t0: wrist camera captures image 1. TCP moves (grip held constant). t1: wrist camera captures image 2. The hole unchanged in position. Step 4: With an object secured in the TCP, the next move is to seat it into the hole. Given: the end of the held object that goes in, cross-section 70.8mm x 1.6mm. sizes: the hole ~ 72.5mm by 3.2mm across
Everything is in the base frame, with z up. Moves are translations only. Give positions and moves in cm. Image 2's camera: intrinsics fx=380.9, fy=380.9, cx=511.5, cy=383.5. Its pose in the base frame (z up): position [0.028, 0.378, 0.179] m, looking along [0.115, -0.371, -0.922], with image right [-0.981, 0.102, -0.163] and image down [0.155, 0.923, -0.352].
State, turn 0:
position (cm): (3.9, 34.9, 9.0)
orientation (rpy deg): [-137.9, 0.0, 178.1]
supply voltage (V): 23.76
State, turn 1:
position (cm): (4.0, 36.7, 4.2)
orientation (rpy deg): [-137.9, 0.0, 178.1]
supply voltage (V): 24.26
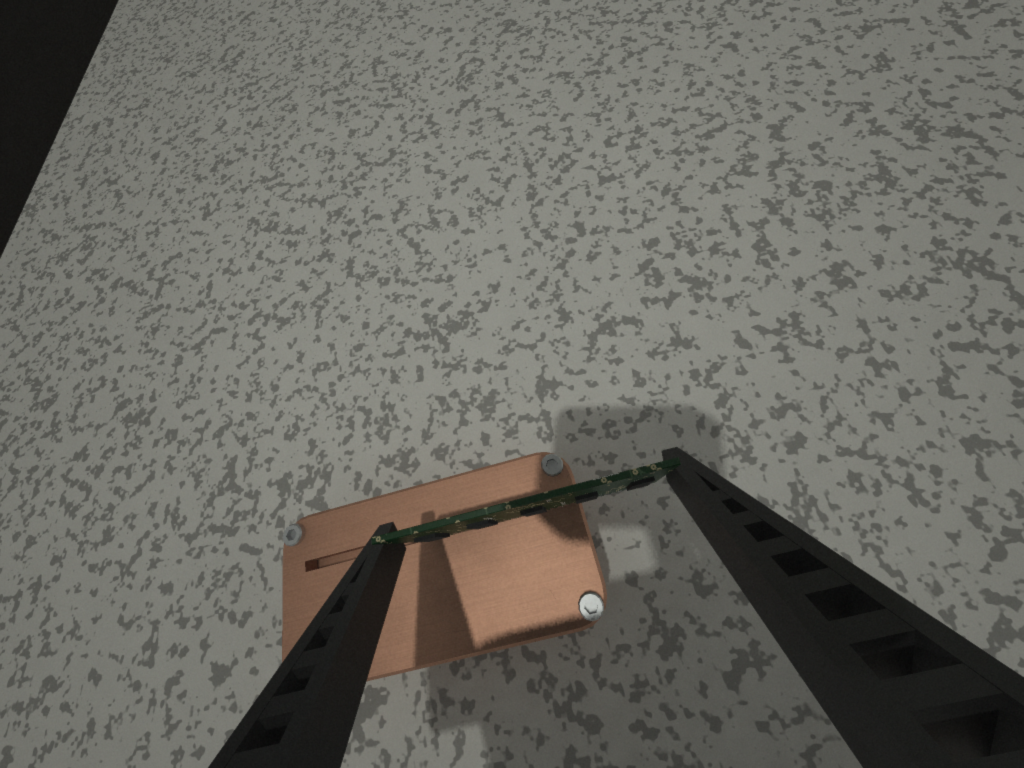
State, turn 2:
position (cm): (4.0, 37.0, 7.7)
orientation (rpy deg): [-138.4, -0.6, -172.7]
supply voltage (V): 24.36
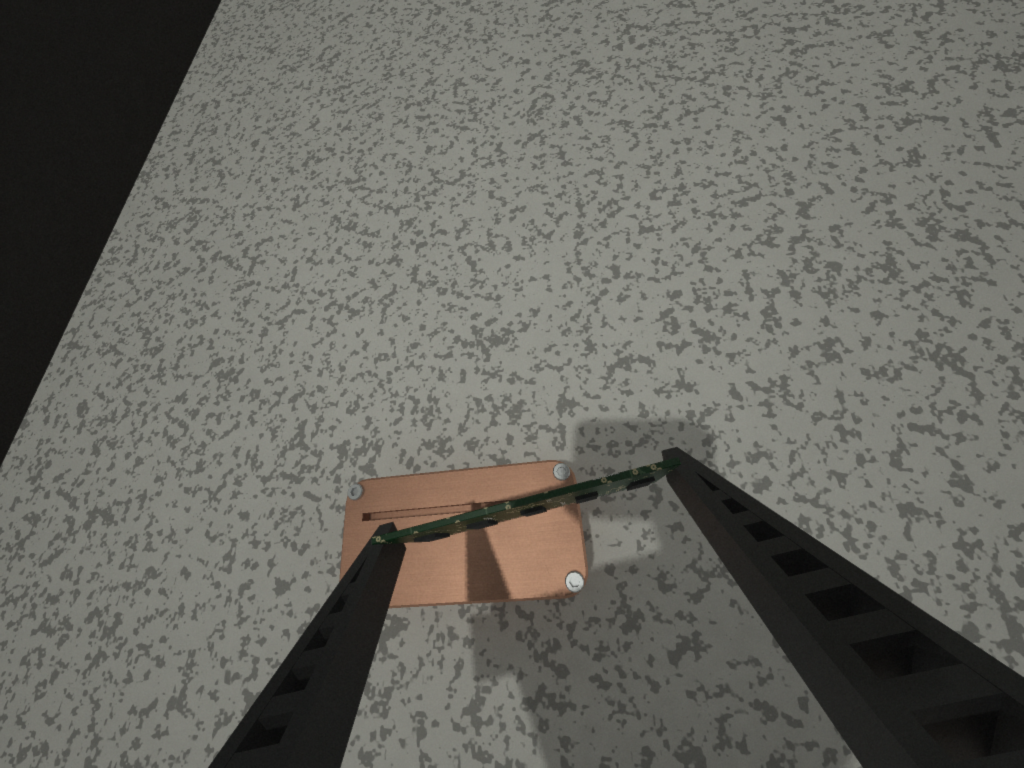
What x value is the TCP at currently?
4.0 cm

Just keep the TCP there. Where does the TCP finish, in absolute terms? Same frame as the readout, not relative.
(4.0, 37.0, 7.7)

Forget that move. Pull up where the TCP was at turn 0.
(3.9, 34.9, 9.0)

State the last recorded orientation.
[-138.4, -0.6, -172.7]
